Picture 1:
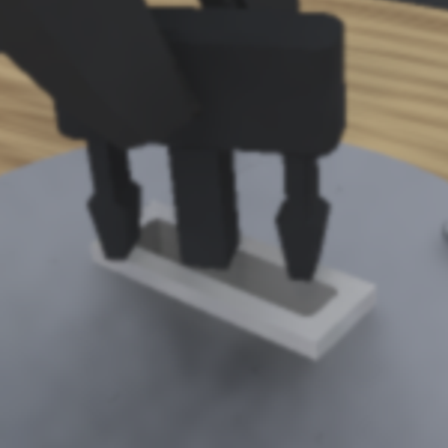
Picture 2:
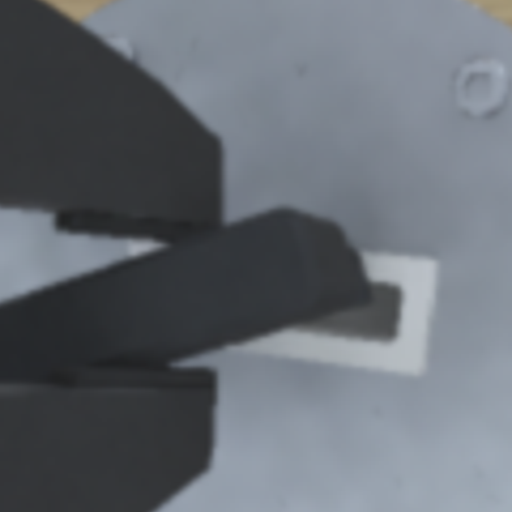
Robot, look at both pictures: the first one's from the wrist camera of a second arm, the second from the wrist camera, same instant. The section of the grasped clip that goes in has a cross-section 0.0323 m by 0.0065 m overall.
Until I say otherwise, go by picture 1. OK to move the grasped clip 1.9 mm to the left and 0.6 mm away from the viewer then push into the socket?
No. That move goes the wrong way. Turn the grasped clip 23 degrees clockwise, as seen from its tail end. Shift the grasped clip 1.9 mm to the right and 0.6 mm away from the viewer. Then slide it straight in.

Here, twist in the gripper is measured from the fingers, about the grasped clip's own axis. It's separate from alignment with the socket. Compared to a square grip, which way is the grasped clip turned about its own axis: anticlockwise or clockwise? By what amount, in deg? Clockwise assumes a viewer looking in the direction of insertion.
19 degrees anticlockwise
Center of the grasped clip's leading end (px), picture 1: (211, 256)
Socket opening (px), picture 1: (226, 264)
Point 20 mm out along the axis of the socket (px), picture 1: (214, 135)
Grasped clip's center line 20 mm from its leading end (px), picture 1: (198, 125)
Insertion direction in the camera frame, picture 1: [0.04, 0.79, 0.61]
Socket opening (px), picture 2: (271, 298)
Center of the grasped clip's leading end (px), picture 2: (257, 311)
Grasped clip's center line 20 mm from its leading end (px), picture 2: (193, 310)
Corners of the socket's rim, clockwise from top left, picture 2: (152, 255), (404, 284), (397, 344), (147, 312)
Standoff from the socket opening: 1.9 mm
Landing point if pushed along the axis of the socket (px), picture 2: (262, 311)
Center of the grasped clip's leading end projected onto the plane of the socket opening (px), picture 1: (212, 267)
